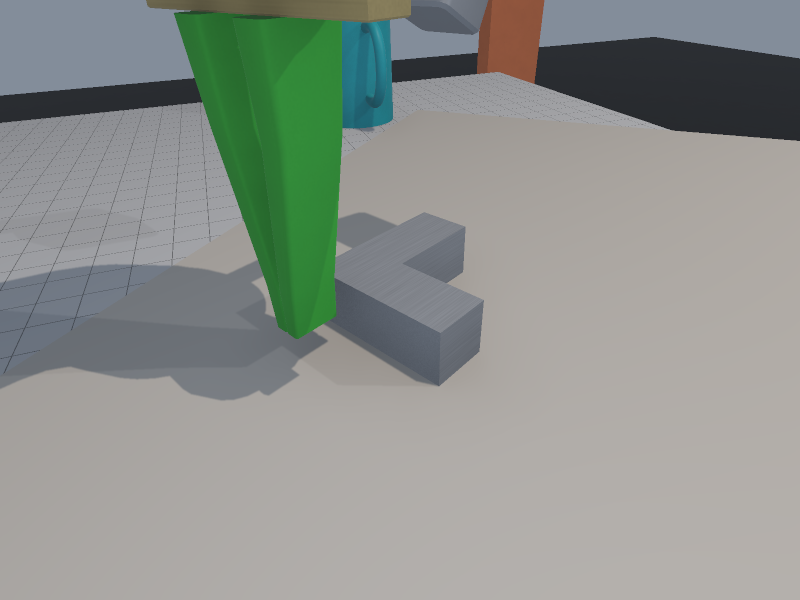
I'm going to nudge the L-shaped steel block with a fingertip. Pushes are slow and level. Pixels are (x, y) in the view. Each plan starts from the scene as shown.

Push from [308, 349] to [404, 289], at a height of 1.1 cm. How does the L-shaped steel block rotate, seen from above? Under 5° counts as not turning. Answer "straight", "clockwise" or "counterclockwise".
straight

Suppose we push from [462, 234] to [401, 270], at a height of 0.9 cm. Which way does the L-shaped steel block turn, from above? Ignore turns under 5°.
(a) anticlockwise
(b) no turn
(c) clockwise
a

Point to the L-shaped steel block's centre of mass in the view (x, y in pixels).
[403, 287]

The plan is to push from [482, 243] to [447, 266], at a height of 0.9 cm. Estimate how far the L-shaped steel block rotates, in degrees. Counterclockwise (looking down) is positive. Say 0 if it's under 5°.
0

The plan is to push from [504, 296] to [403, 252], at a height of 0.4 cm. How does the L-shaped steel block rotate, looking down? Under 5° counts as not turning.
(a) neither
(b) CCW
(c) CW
b

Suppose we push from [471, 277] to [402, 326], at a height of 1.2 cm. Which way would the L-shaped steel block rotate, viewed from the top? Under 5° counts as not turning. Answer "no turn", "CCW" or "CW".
CW

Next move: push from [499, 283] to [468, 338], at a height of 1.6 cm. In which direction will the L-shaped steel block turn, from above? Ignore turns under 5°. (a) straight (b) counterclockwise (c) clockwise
c

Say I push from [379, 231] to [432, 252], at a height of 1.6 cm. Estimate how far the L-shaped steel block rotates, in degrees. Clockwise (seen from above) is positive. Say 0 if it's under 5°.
23

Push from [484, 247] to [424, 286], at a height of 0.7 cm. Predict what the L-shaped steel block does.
It slides along with almost no turn.

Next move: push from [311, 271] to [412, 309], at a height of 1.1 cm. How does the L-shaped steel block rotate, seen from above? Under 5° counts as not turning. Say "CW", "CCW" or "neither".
CCW

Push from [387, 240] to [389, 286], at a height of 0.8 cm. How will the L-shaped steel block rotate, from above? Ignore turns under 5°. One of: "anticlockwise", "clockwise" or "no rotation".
no rotation

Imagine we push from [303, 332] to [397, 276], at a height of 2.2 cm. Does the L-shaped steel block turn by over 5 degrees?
No.

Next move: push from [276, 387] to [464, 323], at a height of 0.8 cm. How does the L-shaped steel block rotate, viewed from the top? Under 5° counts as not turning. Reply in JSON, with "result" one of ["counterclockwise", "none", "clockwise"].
{"result": "counterclockwise"}

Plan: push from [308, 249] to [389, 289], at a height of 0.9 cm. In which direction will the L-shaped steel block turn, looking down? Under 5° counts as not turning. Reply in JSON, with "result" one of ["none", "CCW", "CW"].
{"result": "none"}
